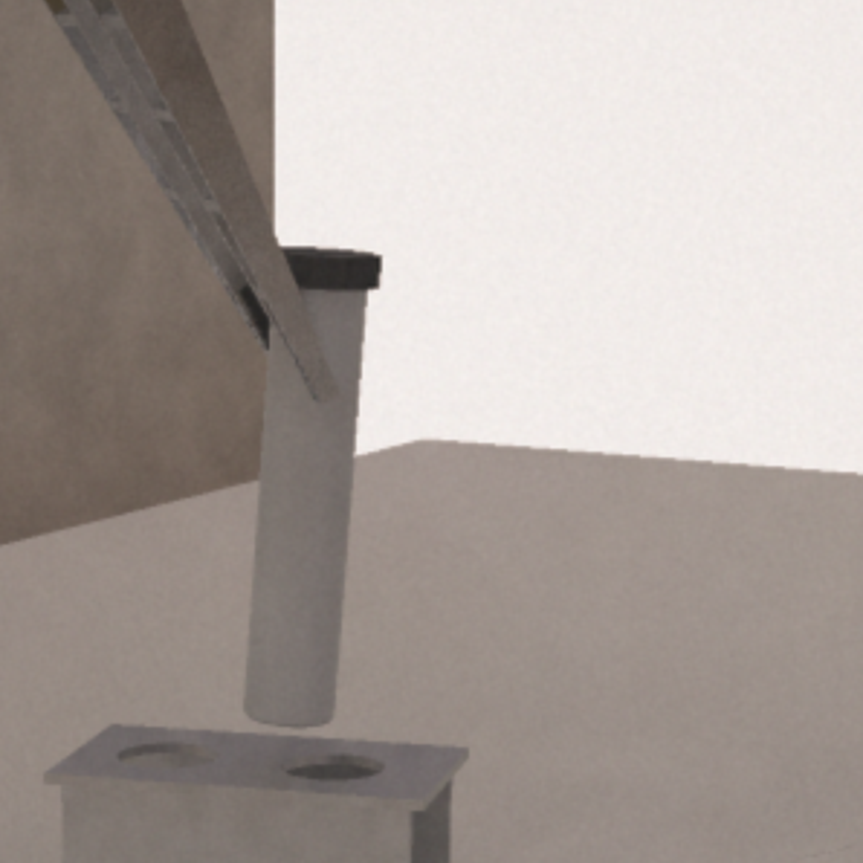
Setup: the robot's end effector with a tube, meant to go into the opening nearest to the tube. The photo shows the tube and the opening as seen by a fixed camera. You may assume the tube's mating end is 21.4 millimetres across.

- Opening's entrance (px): (332, 766)
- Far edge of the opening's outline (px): (332, 753)
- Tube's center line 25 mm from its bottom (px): (296, 612)
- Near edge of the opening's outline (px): (333, 780)
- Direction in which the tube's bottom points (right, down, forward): [-0.05, 0.96, 0.26]
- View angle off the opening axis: 75°
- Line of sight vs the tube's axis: 76°
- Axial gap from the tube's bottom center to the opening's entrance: 9 mm
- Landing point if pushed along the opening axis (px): (288, 756)
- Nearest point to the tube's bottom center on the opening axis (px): (332, 727)
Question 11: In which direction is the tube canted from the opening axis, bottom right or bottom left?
Left
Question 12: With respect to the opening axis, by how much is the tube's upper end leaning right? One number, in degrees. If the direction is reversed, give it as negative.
4
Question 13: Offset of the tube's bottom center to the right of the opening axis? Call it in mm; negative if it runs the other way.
-10
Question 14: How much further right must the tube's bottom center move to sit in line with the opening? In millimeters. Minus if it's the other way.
10
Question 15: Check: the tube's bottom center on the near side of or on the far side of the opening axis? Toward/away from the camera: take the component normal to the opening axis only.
Far side
